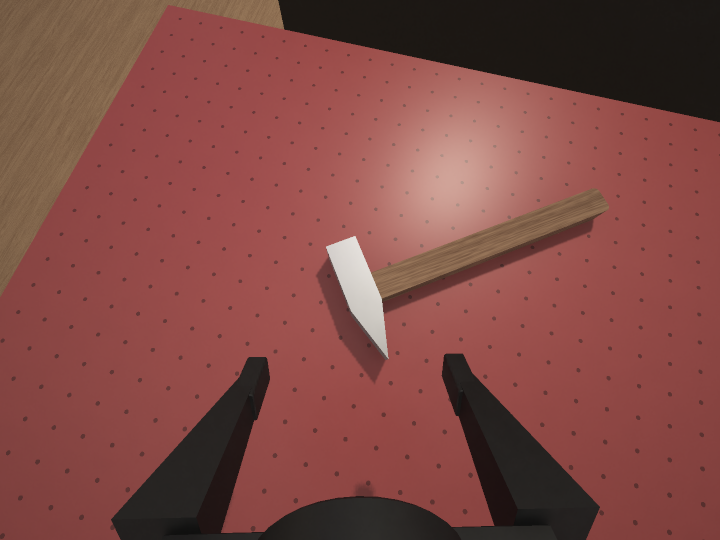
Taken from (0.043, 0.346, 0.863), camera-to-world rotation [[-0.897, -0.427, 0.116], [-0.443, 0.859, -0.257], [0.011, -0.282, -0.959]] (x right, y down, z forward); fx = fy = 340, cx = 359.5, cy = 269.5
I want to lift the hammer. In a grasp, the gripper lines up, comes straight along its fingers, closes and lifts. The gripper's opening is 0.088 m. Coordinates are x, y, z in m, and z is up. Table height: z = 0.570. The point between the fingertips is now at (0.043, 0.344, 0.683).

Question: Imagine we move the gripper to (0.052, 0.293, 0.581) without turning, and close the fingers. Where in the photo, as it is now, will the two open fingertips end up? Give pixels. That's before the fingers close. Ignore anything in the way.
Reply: (321, 306) and (426, 304)

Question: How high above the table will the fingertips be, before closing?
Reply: 0.011 m

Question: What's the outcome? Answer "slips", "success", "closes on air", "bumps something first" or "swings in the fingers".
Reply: success
